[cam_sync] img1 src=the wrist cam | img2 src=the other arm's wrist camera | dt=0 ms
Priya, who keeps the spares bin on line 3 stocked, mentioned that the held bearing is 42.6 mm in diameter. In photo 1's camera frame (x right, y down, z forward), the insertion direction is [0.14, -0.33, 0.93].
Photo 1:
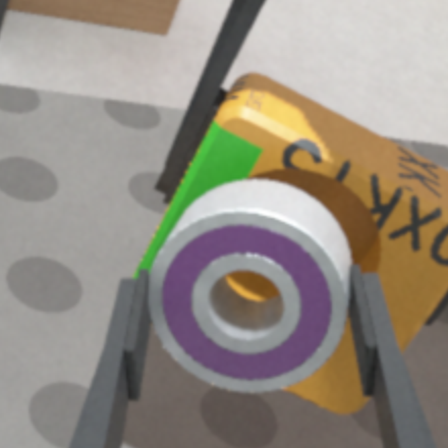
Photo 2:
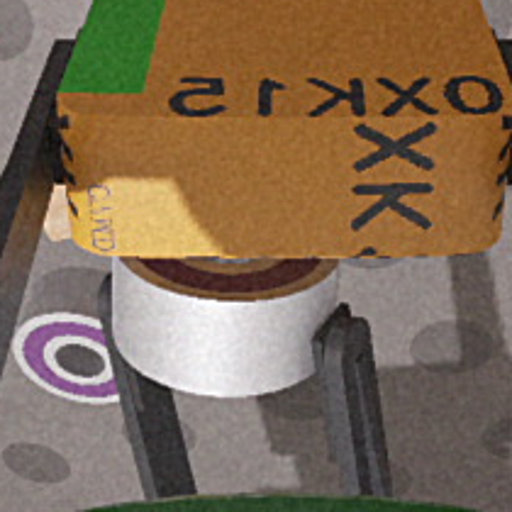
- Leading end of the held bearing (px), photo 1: (258,268)
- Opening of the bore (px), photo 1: (293,248)
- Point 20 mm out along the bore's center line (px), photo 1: (284,290)
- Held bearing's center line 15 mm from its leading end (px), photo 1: (249,294)
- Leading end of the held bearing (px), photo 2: (227,241)
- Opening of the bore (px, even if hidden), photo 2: (264,177)
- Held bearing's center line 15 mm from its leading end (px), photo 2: (224,307)
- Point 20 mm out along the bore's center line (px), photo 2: (265,265)
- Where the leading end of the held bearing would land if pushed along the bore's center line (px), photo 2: (225,175)
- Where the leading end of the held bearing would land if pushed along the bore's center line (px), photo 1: (266,238)
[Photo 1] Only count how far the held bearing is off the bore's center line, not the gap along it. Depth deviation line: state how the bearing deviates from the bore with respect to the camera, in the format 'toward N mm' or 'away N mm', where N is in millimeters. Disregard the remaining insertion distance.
toward 1.2 mm
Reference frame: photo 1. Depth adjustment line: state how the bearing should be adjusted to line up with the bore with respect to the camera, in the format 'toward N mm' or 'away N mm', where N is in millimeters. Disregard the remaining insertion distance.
away 1.2 mm
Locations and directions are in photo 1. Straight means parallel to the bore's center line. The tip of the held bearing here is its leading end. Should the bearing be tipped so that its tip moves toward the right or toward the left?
Its tip should move toward the left.
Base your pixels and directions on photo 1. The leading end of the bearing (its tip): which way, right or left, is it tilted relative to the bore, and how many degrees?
Right, 2°
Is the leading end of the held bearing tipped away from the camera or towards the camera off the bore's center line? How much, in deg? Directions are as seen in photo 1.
7° away
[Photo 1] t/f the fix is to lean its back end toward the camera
false
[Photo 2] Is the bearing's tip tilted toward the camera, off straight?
No.
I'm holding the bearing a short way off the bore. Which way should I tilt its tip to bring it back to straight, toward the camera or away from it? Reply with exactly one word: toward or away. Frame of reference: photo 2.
toward
